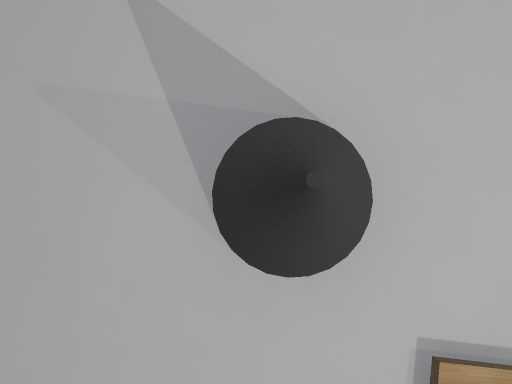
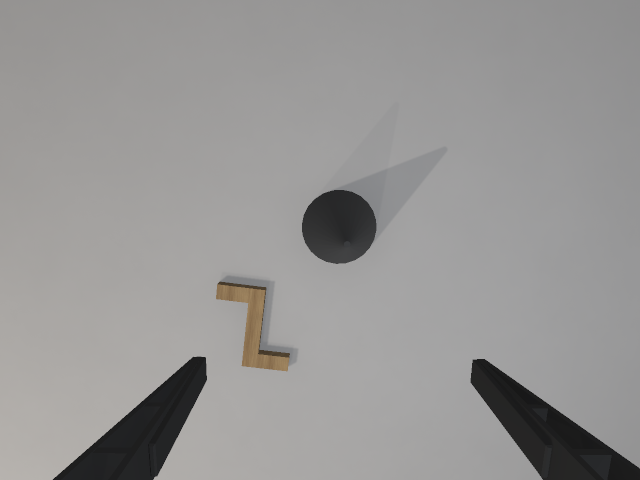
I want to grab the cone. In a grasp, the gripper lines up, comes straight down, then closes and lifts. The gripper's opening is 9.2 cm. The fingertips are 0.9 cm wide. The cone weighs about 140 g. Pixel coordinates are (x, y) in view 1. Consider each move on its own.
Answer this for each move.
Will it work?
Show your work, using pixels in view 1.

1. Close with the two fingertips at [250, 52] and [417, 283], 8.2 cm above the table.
Way in: clear.
The fingers overlap it by 0.4 cm from their tips.
They meet a corner or a slope.
That's too steep for friction to hold.
Answer: No.

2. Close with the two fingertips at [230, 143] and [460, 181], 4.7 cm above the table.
Way in: clear.
The fingers overlap it by 2.8 cm from their tips.
They meet a corner or a slope.
That's too steep for friction to hold.
Answer: No.
